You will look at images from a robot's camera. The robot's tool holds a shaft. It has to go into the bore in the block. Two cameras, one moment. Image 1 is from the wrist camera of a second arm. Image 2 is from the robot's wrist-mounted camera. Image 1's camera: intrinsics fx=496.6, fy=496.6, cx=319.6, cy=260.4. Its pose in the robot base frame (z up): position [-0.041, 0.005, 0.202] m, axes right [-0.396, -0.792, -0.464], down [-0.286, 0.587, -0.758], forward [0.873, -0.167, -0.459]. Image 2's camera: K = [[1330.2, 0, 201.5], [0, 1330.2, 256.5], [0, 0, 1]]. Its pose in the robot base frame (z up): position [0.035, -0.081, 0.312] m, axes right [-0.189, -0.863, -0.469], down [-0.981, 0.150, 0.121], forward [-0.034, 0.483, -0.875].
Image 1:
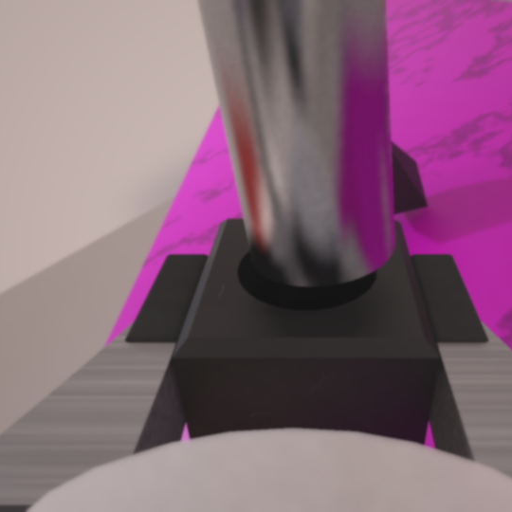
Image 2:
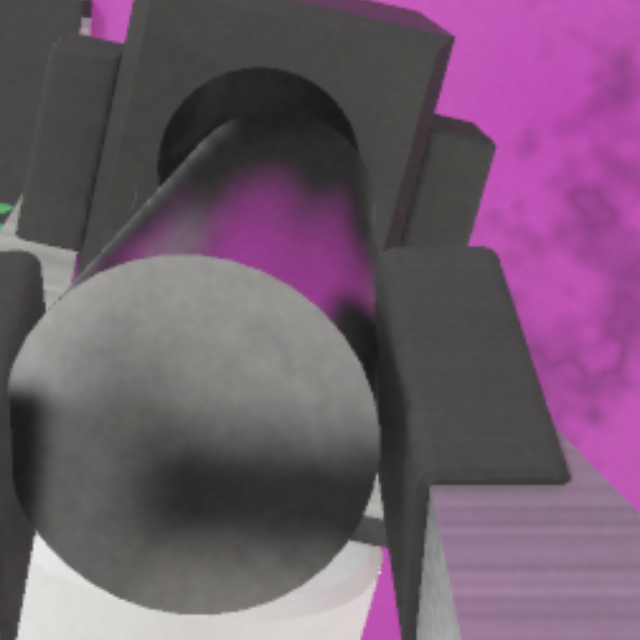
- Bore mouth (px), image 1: [307, 267]
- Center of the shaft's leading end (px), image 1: [322, 246]
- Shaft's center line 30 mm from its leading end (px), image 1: [299, 60]
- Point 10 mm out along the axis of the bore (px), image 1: [306, 218]
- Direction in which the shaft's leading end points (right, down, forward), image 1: [0.11, 0.85, 0.51]
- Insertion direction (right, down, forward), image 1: [0.00, 0.84, 0.54]
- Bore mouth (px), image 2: [258, 168]
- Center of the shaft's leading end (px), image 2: [275, 209]
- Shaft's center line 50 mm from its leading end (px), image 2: [234, 317]
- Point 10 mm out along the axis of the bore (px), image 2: [260, 186]
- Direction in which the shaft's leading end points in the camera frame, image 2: [0.12, -0.22, 0.97]
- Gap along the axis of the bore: 6.4 mm
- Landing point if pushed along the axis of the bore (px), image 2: [273, 197]
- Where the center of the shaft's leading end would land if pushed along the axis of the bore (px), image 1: [322, 277]
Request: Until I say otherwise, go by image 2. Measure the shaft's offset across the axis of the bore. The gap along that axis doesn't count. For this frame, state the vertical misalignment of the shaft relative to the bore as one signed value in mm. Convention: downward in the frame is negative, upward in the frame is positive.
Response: -3.8 mm
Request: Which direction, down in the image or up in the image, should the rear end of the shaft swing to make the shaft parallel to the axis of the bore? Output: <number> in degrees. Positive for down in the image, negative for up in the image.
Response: 3
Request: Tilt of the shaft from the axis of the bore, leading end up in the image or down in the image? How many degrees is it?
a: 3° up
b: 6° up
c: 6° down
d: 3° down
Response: d
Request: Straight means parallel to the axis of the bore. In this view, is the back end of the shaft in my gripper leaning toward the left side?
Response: Yes
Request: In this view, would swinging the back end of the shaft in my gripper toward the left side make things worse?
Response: Yes
